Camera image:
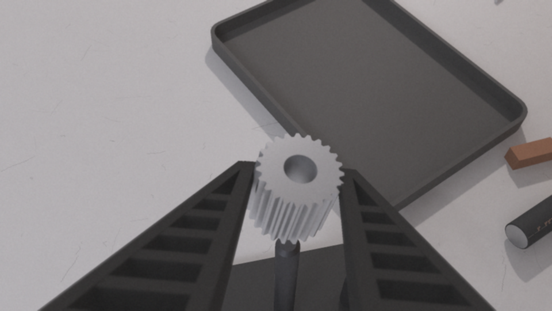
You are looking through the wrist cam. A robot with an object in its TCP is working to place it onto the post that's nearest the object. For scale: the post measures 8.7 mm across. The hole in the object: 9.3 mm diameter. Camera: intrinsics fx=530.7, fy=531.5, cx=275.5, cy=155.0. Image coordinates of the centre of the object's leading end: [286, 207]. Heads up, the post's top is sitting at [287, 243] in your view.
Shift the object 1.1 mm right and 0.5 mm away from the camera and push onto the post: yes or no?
No. Tilt the object's upper end 9 deg left, pivoting on its lower end. Then make that move, and push it straight on.
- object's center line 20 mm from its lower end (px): [300, 170]
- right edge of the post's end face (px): [296, 244]
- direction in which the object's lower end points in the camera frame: [-0.17, 0.58, 0.80]
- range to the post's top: 18.1 cm
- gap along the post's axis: 25.1 mm
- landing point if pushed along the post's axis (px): [284, 245]
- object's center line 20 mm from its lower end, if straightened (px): [288, 169]
